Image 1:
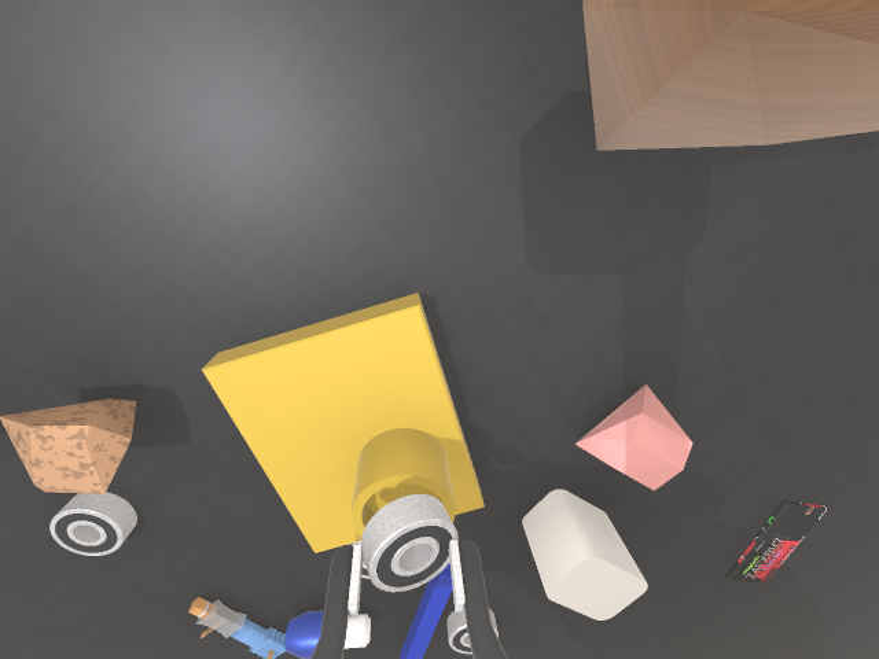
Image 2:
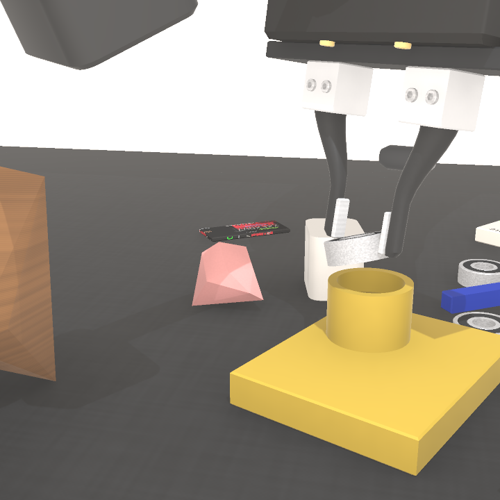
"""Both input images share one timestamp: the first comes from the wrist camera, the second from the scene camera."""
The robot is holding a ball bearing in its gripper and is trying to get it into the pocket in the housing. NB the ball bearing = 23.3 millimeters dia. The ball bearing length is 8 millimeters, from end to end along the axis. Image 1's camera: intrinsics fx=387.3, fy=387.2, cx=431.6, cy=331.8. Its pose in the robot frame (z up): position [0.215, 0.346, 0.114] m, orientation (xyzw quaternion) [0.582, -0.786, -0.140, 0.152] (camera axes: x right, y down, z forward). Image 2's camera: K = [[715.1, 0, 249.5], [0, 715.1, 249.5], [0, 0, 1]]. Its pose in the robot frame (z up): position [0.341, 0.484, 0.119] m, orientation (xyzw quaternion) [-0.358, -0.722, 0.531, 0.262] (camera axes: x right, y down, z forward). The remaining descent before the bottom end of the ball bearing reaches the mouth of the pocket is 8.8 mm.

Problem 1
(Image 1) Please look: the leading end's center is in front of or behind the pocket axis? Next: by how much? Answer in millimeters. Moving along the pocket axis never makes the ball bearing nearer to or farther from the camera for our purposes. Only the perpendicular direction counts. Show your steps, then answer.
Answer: Image 1: leading end at (405, 529), pocket at (403, 515)
Image 2: leading end at (361, 259), pocket at (370, 281)
Let g be the gap along the axis, d the offset away from image 1's camera, and s the offset to the right in image 1
s ≈ 0.3 mm
In image 1 it looks 3.4 mm out along the axis: 0.75 g + 0.66 d = 3.4
In image 2 it looks -3.7 mm across the axis (right is positive): 0.7 d - 0.72 s = -3.7
Solving: g = 8.9 mm, d = -5.0 mm
Answer: In front, 5.0 mm

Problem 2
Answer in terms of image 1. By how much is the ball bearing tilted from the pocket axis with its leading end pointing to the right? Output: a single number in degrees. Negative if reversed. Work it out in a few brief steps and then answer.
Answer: Leading end at (405, 529)
10 mm back along its center line: (418, 563)
If it were straight, that would be at (405, 565)
The difference has a component of 12.9 px to the right
At about 4.19 px/mm, that's 12.9 / 4.19 = 3.1 mm
Its back end leans asin(3.1 / 10) = 18° that way, so its leading end points to the left
Answer: -18

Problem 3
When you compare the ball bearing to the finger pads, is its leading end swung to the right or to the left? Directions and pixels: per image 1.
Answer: Left

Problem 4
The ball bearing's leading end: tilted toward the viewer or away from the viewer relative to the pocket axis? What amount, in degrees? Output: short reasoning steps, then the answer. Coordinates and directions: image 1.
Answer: Leading end at (405, 529)
10 mm back along its center line: (418, 563)
If it were straight, that would be at (405, 565)
The difference has a component of 0.1 px away from the viewer
At about 2.84 px/mm, that's 0.1 / 2.84 = 0.0 mm
Its back end leans asin(0.0 / 10) = 0° that way
Answer: 0°
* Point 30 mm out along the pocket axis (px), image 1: (404, 630)
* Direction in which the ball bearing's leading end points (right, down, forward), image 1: [-0.38, -0.38, 0.85]
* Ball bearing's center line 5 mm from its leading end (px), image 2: (358, 245)
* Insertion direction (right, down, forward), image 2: [0.00, 0.95, 0.30]
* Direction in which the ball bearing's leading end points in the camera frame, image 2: [0.18, 0.98, 0.04]
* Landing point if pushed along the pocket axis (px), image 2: (359, 283)
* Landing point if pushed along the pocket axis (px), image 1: (404, 502)

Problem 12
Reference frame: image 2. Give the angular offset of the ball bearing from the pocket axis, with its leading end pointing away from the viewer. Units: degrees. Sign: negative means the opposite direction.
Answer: -13

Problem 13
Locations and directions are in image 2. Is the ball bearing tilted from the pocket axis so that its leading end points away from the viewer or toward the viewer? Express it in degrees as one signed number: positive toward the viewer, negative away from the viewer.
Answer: +13
